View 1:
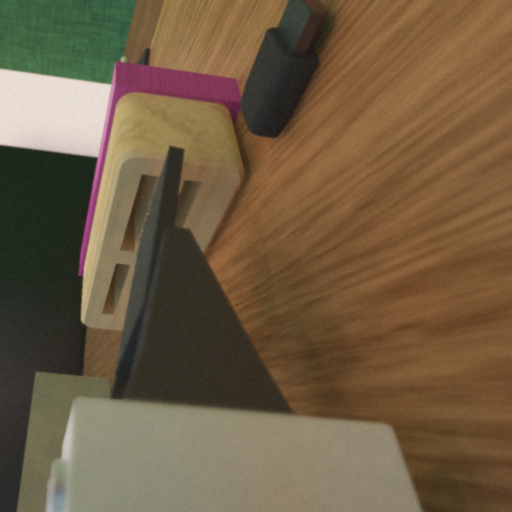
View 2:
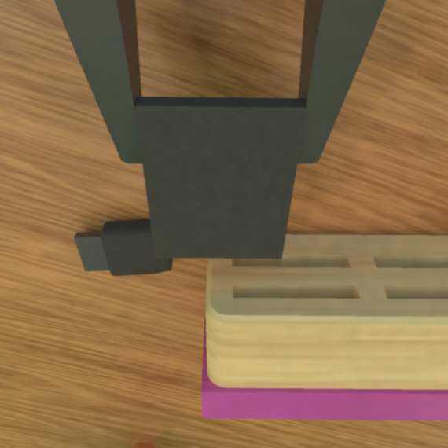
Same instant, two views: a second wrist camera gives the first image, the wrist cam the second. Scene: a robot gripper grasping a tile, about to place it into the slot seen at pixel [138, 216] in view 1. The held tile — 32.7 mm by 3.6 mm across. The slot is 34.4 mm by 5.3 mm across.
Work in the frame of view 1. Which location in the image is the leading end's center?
[160, 196]
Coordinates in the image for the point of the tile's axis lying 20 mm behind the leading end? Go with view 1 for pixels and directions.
[150, 253]
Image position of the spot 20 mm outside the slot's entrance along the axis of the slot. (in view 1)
[139, 267]
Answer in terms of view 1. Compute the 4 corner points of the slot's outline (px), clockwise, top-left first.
[141, 174], [160, 176], [135, 252], [119, 250]
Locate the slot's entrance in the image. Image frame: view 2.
[295, 291]
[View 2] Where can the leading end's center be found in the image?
[218, 253]
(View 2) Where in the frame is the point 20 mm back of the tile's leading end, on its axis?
[219, 196]
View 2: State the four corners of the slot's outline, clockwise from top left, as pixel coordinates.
[232, 284], [356, 284], [360, 298], [232, 297]
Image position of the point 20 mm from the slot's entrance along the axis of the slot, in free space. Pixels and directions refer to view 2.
[303, 233]
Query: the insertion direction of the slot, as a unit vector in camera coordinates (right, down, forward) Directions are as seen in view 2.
[0.00, 0.78, 0.62]
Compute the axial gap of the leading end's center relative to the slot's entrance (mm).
12
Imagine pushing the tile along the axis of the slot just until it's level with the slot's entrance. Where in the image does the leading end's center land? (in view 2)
[218, 287]
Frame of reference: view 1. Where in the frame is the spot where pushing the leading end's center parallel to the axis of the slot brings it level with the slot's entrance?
[158, 165]
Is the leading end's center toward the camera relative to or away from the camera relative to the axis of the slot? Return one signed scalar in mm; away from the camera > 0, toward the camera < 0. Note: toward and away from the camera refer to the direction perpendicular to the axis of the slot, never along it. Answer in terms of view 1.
-20
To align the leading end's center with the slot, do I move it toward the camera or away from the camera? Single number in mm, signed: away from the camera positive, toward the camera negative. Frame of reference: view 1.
20
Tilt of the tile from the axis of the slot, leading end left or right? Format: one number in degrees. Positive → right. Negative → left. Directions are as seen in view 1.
9
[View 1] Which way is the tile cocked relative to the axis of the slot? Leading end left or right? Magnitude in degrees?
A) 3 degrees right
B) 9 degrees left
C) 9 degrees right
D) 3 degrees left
C
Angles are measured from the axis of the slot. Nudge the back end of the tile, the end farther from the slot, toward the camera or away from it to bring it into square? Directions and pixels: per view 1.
Away from it
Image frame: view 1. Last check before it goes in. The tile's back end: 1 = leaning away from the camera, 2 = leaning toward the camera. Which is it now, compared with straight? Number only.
2
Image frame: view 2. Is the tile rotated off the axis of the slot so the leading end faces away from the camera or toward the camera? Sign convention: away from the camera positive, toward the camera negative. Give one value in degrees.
9
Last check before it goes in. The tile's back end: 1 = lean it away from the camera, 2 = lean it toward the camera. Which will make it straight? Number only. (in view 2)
1
